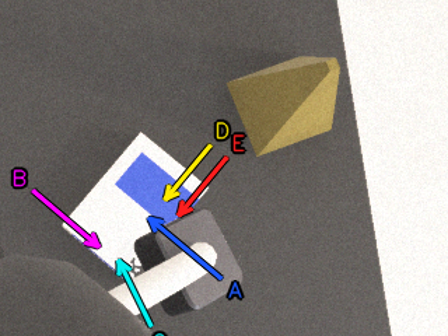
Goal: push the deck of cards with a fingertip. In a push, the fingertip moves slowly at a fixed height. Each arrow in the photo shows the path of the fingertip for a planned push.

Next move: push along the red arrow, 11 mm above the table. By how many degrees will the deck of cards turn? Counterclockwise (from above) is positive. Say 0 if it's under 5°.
-23
